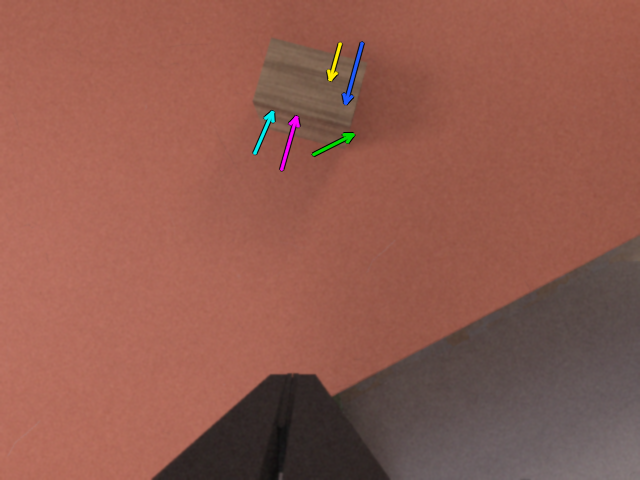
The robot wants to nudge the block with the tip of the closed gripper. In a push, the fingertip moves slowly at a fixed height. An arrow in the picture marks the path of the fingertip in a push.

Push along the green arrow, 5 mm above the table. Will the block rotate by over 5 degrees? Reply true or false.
true
